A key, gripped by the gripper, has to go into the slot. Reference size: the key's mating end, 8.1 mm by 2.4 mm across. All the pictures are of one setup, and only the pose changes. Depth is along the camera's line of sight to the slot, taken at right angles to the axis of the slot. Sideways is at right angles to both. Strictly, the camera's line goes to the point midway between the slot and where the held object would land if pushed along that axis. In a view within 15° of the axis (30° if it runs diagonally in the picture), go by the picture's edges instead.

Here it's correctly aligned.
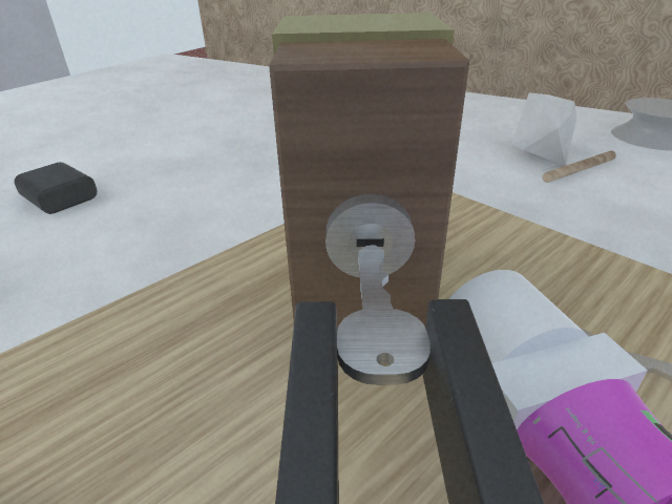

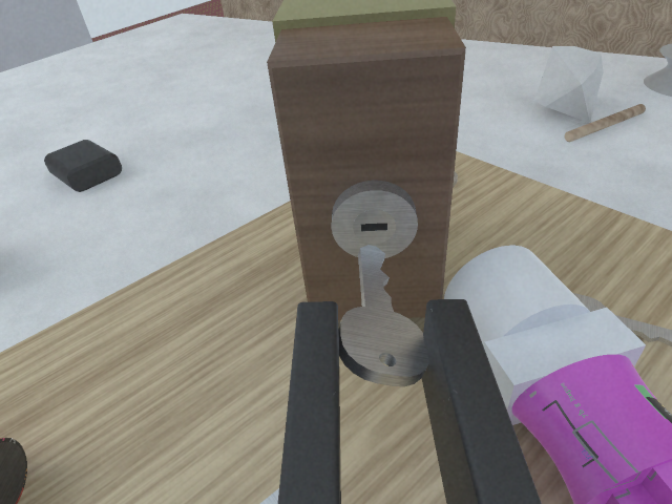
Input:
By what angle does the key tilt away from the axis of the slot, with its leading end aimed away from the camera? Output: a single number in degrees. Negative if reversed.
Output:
6

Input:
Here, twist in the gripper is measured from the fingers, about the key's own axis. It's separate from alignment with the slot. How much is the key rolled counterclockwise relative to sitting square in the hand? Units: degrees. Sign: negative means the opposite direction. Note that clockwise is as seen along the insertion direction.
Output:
-16

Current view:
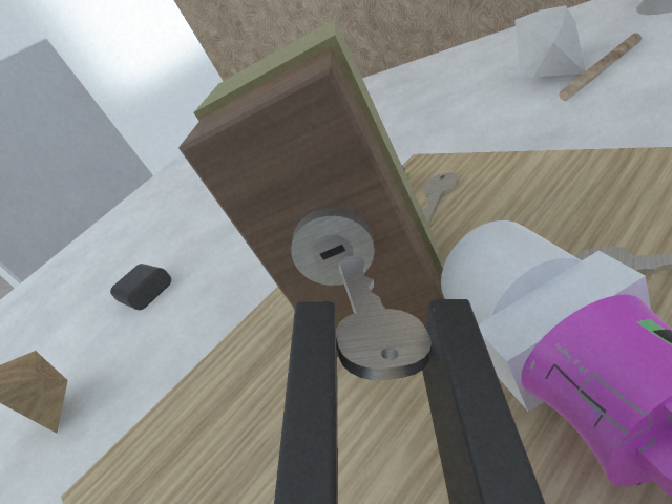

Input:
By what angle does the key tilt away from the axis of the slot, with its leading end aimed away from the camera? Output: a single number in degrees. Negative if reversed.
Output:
5

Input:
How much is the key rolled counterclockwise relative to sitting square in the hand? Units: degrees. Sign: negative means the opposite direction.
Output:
0

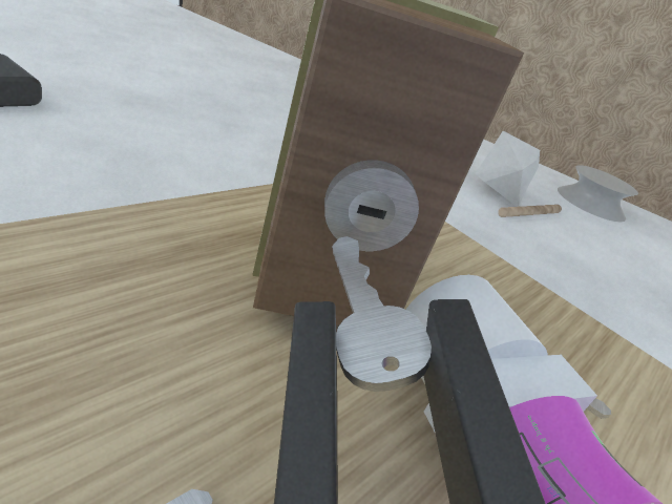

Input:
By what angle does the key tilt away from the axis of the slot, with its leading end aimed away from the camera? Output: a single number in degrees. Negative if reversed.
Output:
-8

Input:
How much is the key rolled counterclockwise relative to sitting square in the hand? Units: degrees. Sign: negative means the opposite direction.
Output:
4

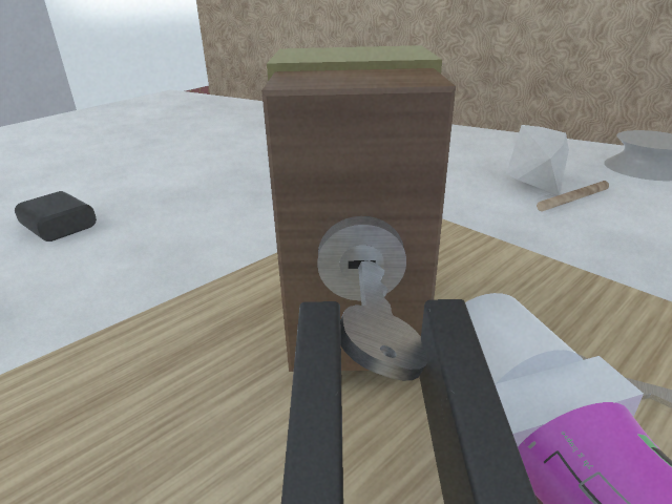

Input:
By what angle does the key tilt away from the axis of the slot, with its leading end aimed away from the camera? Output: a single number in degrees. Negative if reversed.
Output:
5

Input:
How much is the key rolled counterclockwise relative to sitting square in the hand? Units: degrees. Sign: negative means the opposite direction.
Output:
-24

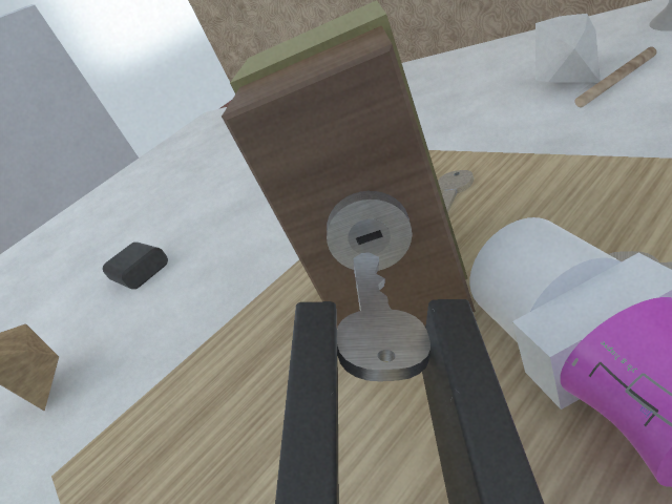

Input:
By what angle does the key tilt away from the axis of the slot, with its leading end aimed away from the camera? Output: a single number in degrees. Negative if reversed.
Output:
4

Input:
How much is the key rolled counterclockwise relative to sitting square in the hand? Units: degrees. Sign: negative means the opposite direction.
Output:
0

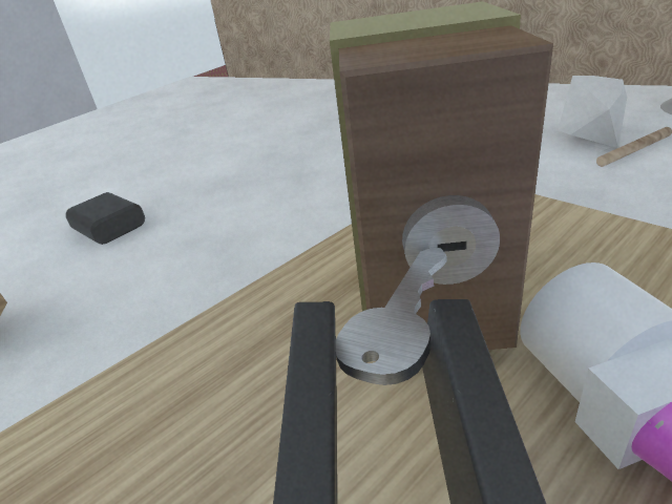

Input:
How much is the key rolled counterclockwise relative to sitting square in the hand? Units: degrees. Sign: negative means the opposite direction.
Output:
10

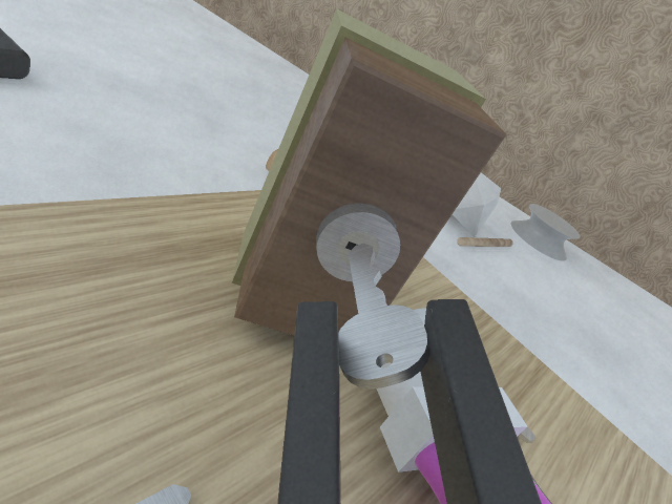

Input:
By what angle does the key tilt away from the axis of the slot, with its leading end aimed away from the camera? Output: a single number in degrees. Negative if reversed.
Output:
-1

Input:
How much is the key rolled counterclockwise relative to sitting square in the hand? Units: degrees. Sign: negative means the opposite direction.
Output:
16
